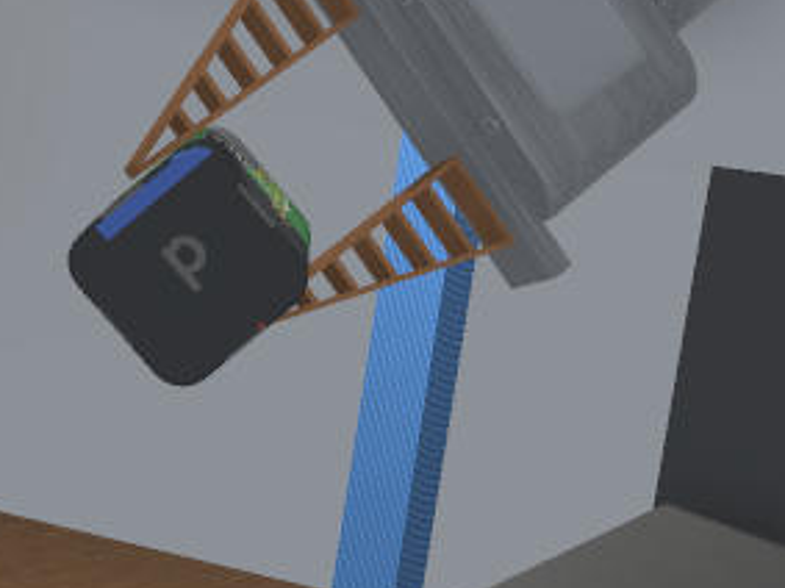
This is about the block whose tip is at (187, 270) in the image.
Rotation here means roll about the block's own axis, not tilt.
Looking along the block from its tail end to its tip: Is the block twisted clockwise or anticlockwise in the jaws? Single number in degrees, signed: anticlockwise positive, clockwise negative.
-5
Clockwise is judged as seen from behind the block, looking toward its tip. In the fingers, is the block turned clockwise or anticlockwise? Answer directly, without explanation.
Clockwise
